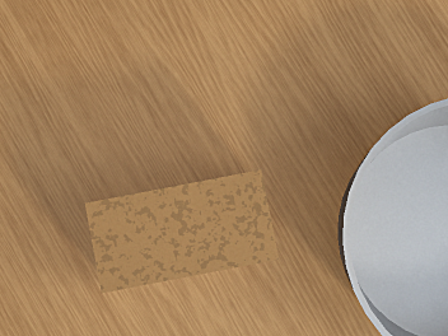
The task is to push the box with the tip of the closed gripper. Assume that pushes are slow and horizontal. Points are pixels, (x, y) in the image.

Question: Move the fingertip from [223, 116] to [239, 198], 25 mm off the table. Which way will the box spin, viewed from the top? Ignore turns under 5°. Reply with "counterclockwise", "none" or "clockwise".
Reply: clockwise
